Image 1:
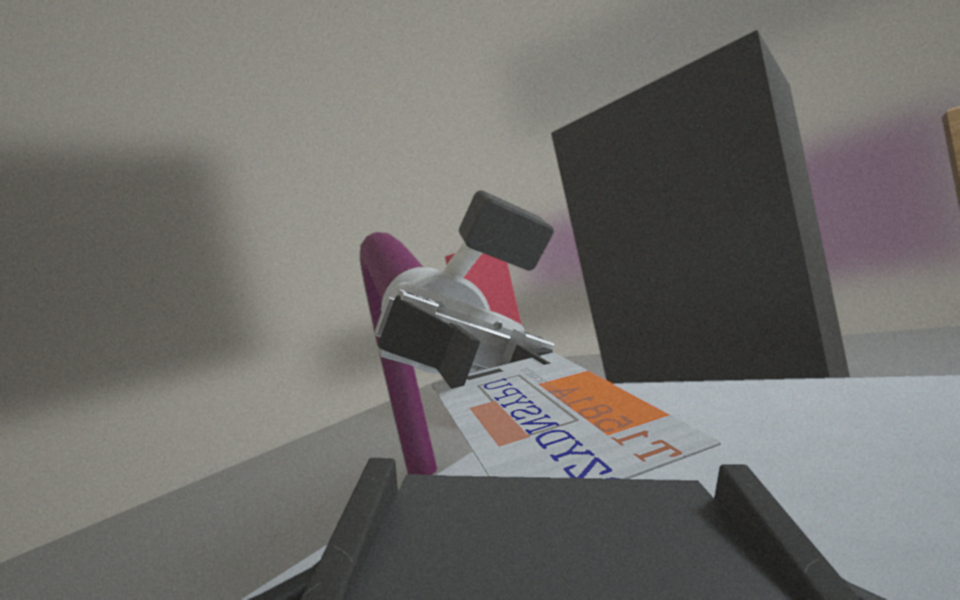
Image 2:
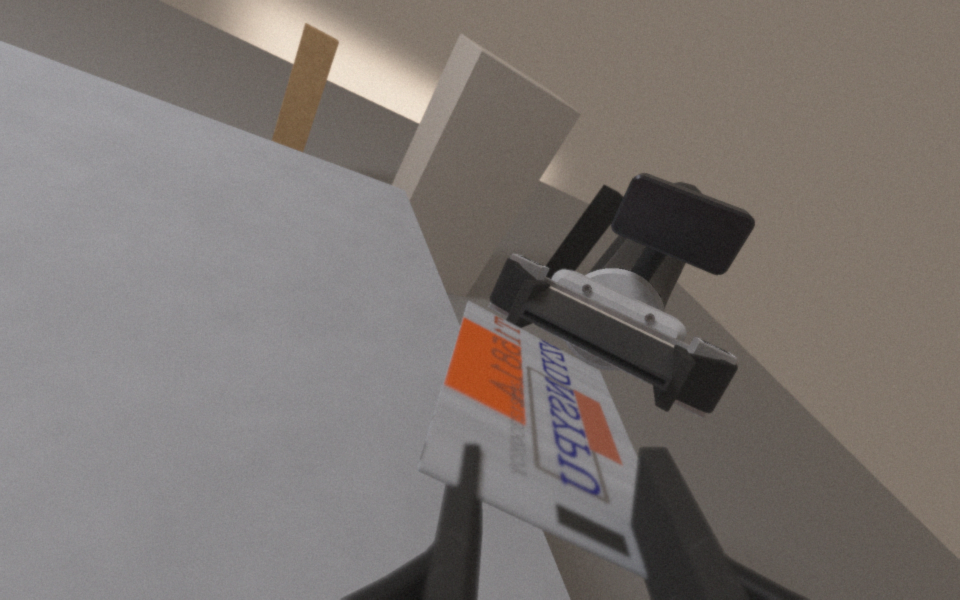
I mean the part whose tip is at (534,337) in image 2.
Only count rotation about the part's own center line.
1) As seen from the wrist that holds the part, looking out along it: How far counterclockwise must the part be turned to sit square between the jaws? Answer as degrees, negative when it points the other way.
+29
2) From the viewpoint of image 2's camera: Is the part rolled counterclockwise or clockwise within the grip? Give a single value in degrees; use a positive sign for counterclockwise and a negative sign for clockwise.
-29
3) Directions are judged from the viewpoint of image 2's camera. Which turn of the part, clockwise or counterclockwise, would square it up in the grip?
counterclockwise
